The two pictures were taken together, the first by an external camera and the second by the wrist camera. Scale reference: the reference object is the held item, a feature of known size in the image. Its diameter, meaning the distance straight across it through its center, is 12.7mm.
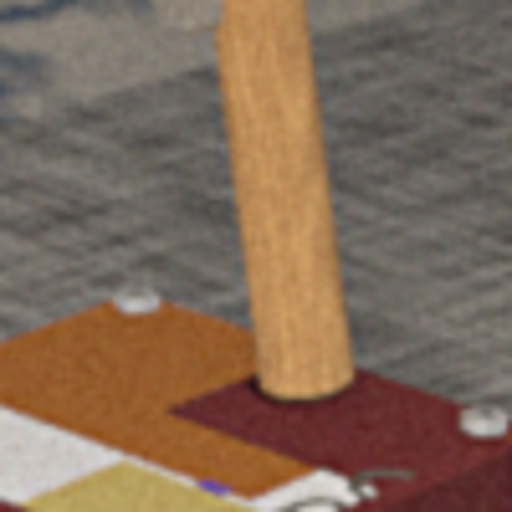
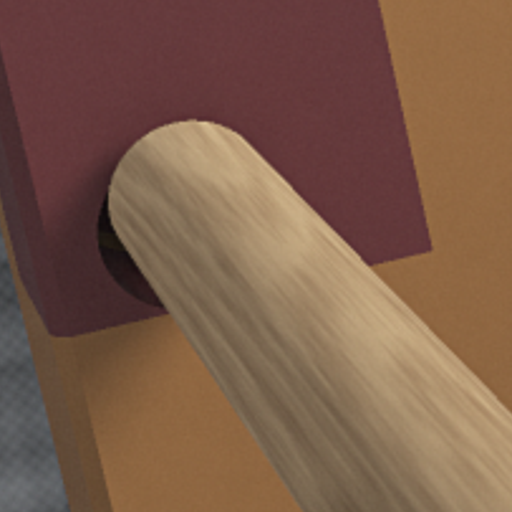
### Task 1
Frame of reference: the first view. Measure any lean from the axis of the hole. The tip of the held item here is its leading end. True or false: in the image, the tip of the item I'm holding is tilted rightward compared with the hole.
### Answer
True

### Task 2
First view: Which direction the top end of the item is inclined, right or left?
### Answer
It is inclined to the left.

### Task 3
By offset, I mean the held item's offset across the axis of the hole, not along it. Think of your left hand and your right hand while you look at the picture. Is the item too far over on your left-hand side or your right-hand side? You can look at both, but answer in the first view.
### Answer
It's too far over on the right-hand side.

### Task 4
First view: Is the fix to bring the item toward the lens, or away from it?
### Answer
Away from the lens, 2.9 mm.

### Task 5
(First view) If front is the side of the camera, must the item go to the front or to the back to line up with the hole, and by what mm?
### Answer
To the back, 2.9 mm.

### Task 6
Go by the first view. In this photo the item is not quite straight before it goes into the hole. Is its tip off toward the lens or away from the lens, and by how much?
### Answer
Toward the lens, 5°

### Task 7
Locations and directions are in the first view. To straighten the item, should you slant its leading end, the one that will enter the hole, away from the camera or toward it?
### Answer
away
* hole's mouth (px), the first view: (294, 384)
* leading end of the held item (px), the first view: (308, 386)
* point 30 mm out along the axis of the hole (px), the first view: (295, 178)
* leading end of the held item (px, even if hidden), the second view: (183, 191)
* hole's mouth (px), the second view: (179, 230)
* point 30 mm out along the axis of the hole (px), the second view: (283, 338)
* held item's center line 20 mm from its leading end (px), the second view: (264, 291)
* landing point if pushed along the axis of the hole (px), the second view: (180, 189)
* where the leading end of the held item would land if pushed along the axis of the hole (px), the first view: (308, 392)
